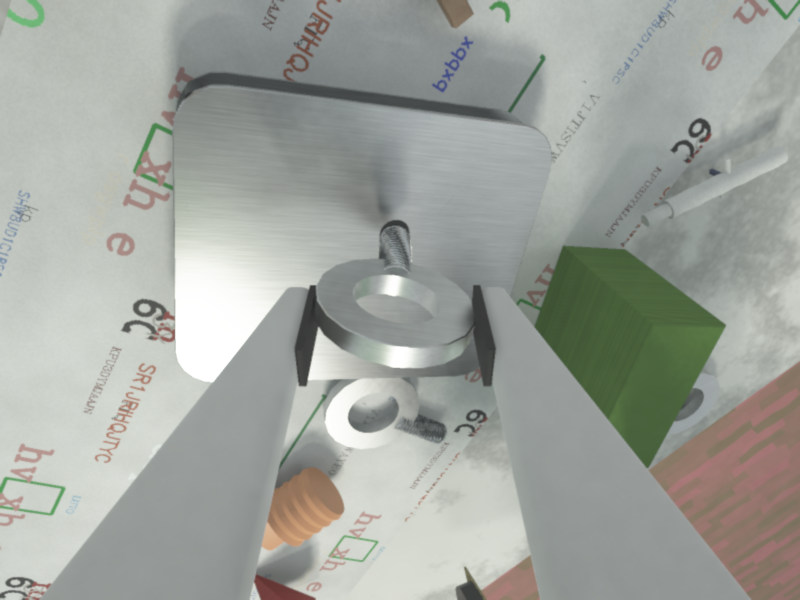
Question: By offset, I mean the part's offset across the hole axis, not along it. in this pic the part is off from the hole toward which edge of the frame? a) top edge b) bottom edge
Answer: a

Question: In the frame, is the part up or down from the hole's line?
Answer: It's up from the line in the frame.

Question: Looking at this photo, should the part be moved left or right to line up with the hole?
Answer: It should be moved right.

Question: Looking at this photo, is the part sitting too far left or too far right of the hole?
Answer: It's sitting too far left.

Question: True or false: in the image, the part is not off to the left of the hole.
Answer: False

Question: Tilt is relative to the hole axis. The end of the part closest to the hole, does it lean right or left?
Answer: It leans right.

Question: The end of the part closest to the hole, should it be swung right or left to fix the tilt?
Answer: It should be swung left.

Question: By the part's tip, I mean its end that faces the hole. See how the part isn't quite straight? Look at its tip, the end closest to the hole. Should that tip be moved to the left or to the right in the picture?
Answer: Left
